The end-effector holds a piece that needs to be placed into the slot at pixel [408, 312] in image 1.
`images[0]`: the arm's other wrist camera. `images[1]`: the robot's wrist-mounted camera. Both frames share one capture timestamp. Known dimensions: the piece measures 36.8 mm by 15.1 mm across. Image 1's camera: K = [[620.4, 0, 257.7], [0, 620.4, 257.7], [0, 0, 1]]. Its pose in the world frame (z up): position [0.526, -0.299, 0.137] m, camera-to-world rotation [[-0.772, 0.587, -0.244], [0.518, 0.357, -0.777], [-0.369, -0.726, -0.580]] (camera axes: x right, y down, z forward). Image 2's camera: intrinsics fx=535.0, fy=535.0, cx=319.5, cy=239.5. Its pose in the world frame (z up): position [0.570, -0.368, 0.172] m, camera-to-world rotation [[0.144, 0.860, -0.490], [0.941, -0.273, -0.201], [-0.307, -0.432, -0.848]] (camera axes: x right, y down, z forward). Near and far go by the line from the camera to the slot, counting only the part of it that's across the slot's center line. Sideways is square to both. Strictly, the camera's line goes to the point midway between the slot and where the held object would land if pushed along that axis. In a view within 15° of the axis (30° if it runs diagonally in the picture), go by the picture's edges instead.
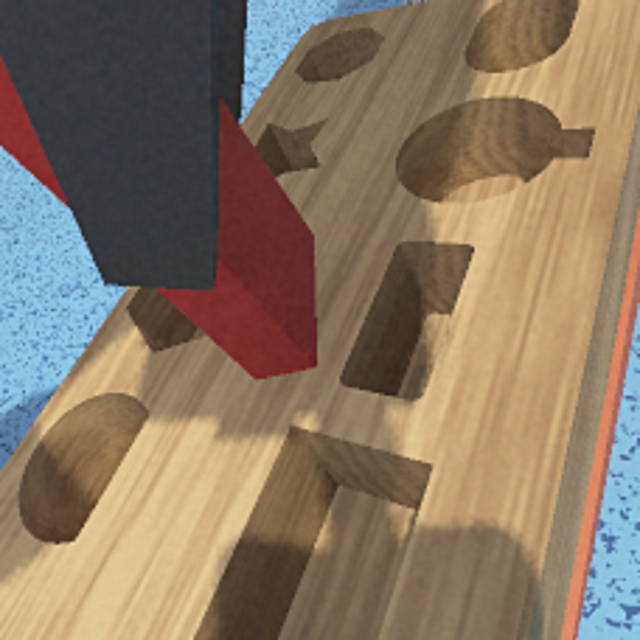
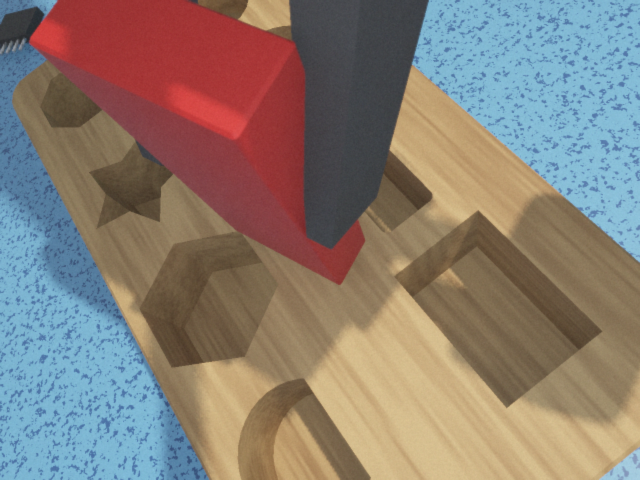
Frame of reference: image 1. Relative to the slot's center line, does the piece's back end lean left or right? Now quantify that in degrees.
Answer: left, 4 degrees
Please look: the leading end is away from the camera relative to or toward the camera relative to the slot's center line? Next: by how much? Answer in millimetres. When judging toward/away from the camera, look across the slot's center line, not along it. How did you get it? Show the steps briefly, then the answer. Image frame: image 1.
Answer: Image 1: leading end at (286, 304), slot at (408, 312)
Image 2: leading end at (298, 234), slot at (368, 170)
Let g be the gap along the axis, d the offset away from image 1's camera, and s the offset to the right in image 1
s ≈ -22.8 mm
In image 1 it looks 12.2 mm out along the axis: 0.64 g + 0.76 d + 0.1 s = 12.2
In image 2 it looks -25.1 mm across the axis (right is positive): -0.91 d + 0.43 s = -25.1
Solving: g = 2.7 mm, d = 16.8 mm
Answer: away, 16.8 mm
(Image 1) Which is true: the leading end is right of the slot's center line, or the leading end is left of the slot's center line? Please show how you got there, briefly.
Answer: Leading end at (286, 304), slot at (408, 312)
Gap along the axis ≈ 2.3 mm
Pushed straight in, it lands at (290, 310)
Its miss has a component of 102.6 px left
Scale that way ≈ 4.5 px/mm
Offset = 102.6 / 4.5 = 22.8 mm
Answer: left
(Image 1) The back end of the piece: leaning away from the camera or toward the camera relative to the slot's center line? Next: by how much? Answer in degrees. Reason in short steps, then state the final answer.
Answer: If it were straight, the piece would be seen about 46° from end-on
It's seen about 42° from end-on
Its back end leans 46 - 42 = 4° toward the camera, so its leading end points away from the camera
Answer: toward, 4 degrees
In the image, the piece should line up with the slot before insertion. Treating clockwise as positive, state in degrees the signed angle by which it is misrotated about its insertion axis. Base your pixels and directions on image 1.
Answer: -23°
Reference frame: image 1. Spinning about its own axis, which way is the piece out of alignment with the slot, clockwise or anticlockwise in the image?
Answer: It's out anticlockwise.
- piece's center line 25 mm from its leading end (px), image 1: (234, 241)
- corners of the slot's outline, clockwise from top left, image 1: (399, 240), (476, 244), (421, 403), (336, 384)
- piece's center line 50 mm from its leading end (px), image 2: (244, 162)
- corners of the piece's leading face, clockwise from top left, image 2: (260, 189), (363, 240), (339, 283), (236, 228)
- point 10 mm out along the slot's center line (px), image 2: (362, 153)
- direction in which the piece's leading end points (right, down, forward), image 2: [0.18, 0.28, 0.94]
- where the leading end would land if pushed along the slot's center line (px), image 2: (300, 237)
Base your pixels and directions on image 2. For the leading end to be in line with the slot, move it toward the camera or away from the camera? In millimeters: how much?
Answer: away, 9.1 mm
